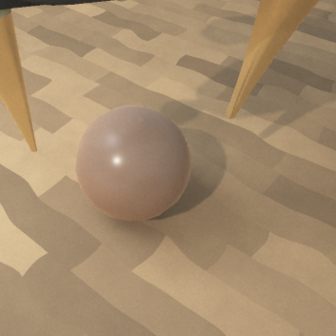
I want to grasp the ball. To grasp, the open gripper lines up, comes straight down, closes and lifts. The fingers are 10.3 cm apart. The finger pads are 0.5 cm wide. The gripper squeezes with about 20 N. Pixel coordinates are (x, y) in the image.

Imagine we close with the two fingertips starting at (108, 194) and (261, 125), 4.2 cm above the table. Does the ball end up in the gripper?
No.
